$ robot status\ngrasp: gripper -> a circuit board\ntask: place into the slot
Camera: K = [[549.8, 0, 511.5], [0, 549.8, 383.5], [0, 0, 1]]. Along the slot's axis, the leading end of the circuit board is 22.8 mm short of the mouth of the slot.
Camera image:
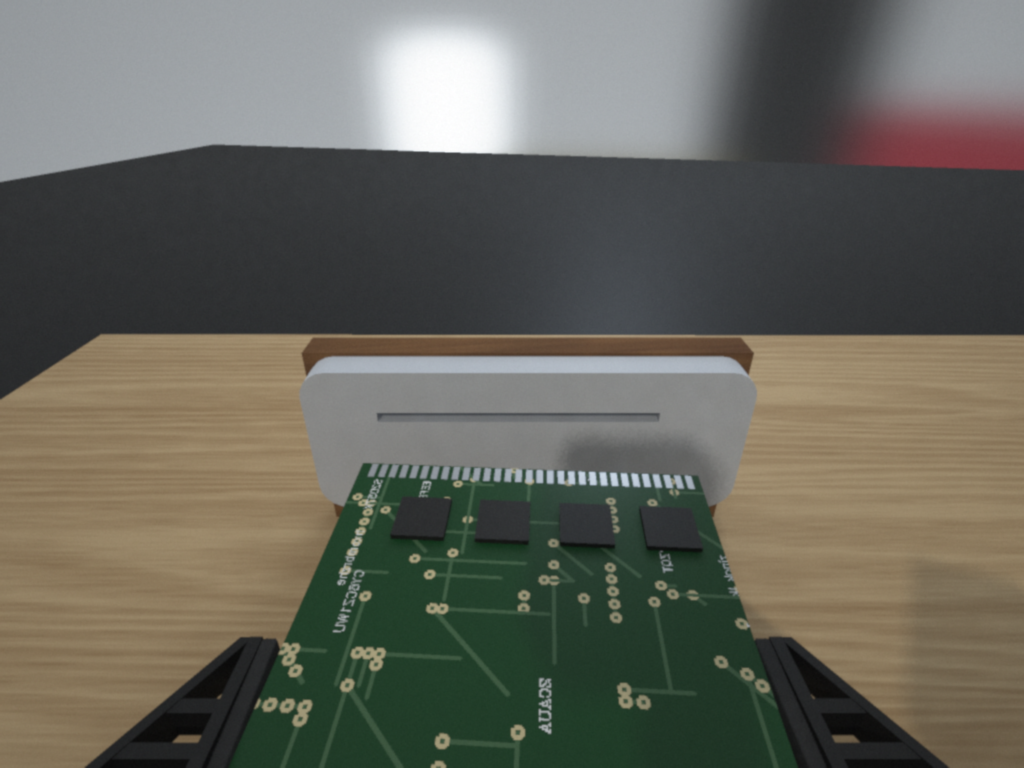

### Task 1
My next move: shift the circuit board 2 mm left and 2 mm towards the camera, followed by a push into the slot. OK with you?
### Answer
Not yet. That move goes the wrong way. Swing the circuit board's tail end 3° right, pivoting on its leading end. Move the circuit board 2 mm left and 2 mm away from the camera. Then slide it straight in.
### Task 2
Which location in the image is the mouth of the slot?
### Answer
[518, 417]
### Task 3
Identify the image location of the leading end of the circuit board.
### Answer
[528, 471]
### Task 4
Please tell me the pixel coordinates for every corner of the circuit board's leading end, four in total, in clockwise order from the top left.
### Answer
[369, 462], [691, 474], [690, 480], [370, 468]
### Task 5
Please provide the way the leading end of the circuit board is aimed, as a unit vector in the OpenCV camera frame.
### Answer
[0.06, -0.53, 0.85]
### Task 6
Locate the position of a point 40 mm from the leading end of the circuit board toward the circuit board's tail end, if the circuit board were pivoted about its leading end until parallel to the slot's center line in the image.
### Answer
[535, 666]
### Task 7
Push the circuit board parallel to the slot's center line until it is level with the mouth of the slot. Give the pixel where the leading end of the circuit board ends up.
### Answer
[525, 408]
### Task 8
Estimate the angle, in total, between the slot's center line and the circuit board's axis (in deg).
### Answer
4°
